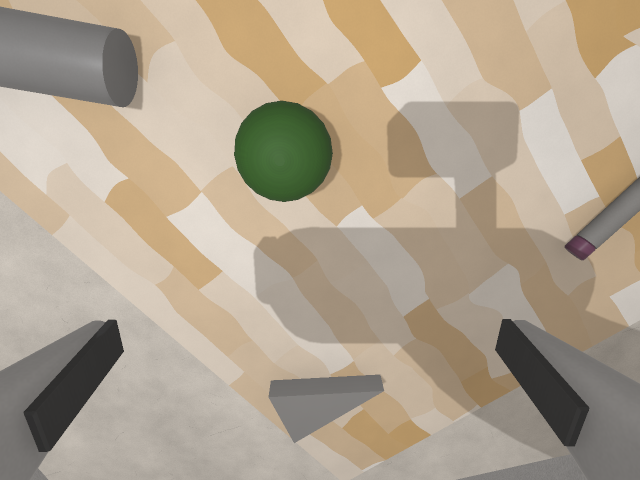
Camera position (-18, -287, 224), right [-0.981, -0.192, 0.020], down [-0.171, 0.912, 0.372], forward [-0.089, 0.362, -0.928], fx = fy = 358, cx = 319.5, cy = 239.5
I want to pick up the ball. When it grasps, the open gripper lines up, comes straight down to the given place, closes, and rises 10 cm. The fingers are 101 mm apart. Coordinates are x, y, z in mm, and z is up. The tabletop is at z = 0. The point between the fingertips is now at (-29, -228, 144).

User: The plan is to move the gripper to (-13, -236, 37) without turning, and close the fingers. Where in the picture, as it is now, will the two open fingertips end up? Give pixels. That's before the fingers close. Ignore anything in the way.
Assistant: (191, 193) and (381, 194)

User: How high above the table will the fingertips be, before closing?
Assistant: 37 mm

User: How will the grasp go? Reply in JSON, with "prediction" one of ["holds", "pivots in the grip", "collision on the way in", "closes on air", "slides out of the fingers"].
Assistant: {"prediction": "slides out of the fingers"}
